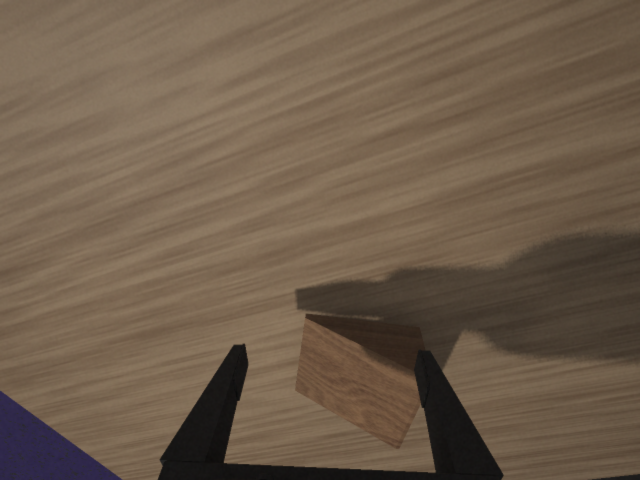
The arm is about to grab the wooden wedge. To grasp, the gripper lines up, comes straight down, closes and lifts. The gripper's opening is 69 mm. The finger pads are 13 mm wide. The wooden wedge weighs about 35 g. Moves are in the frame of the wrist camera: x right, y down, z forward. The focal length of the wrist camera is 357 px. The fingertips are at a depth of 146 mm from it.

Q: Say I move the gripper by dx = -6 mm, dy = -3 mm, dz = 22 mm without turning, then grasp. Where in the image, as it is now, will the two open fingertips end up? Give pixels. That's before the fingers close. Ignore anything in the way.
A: (244, 332) and (390, 337)

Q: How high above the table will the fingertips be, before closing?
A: 13 mm

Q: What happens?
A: A finger hits the wooden wedge on the way in.
